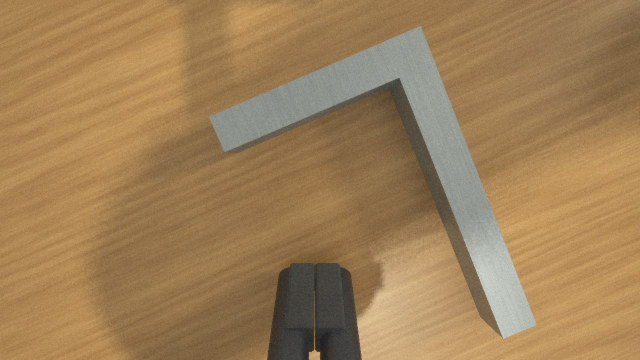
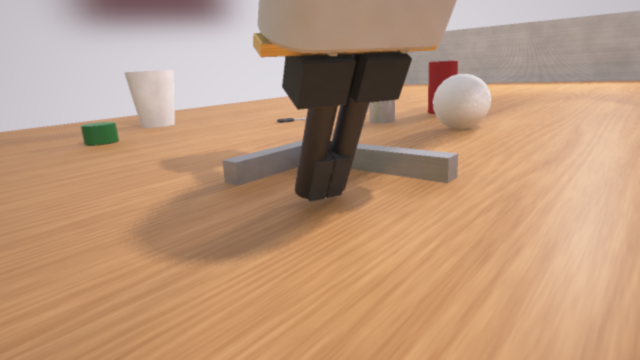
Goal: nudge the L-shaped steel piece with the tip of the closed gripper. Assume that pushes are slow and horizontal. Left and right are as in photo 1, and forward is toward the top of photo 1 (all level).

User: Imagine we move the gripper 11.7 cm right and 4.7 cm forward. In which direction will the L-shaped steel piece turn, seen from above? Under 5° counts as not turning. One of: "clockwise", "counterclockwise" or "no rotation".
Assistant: counterclockwise
